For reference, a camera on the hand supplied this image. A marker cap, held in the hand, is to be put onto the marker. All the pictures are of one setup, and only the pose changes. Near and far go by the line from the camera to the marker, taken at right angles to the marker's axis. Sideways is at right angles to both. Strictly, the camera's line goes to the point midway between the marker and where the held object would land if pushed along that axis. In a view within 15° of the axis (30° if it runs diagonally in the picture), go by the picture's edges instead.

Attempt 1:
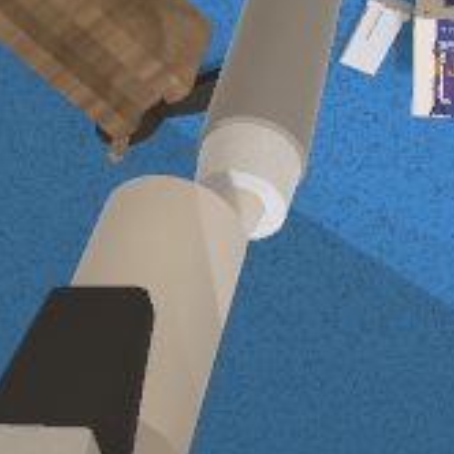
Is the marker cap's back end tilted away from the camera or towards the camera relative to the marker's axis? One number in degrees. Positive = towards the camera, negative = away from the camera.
1
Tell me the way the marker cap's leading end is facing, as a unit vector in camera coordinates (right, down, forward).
[0.13, -0.68, 0.72]

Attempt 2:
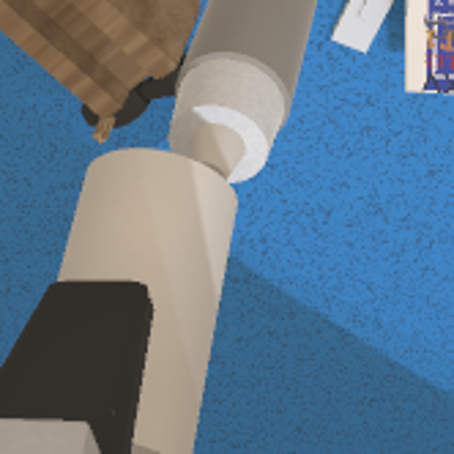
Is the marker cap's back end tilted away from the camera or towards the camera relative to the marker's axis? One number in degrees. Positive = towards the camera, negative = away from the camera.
-15
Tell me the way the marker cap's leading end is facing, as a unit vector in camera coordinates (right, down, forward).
[0.11, -0.87, 0.49]

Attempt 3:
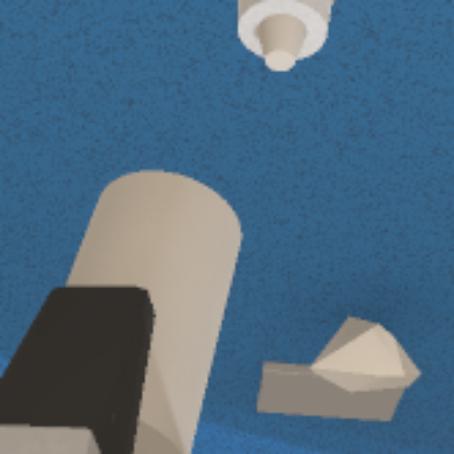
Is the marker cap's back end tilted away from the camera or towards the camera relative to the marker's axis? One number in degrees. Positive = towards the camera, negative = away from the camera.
10
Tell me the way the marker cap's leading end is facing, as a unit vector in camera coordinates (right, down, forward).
[0.10, -0.71, 0.70]

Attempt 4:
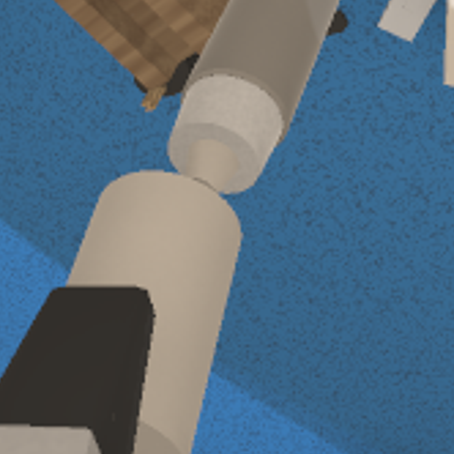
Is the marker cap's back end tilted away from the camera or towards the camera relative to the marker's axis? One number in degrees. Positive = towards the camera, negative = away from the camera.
4
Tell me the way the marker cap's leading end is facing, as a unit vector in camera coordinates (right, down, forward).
[0.10, -0.71, 0.70]

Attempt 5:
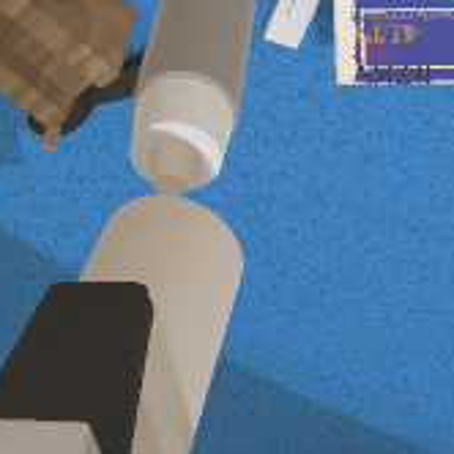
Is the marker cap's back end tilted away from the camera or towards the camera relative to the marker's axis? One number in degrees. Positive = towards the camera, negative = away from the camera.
10
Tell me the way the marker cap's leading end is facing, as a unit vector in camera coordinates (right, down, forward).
[0.09, -0.56, 0.82]
